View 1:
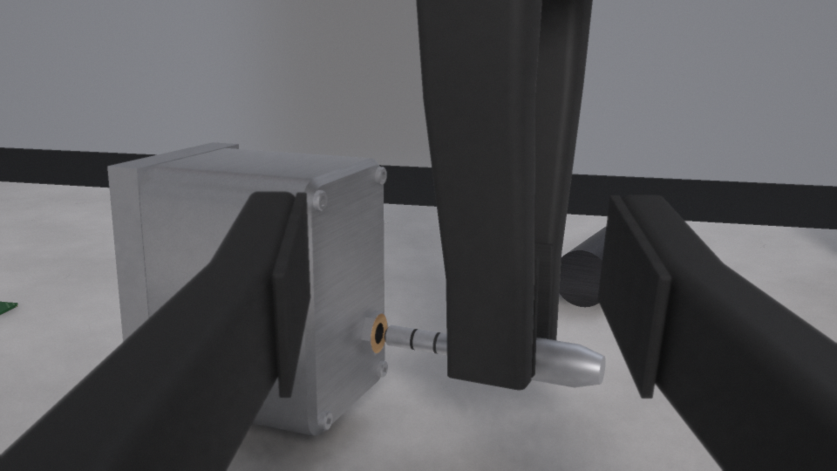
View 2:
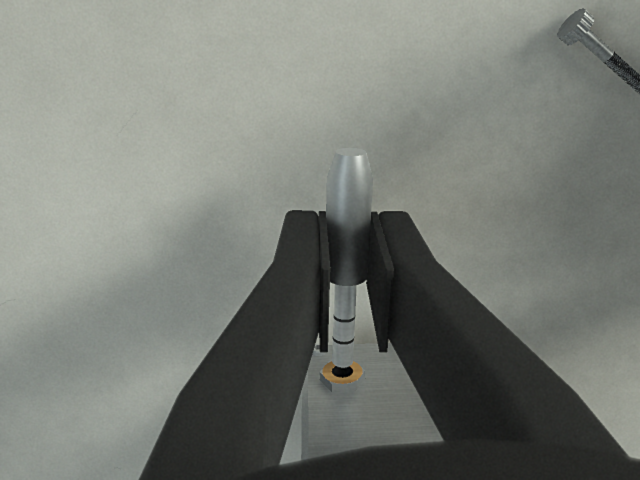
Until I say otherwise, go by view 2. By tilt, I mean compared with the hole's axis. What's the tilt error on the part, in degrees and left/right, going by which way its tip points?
3° left
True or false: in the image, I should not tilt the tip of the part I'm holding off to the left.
True
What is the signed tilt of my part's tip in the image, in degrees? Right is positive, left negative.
-3°
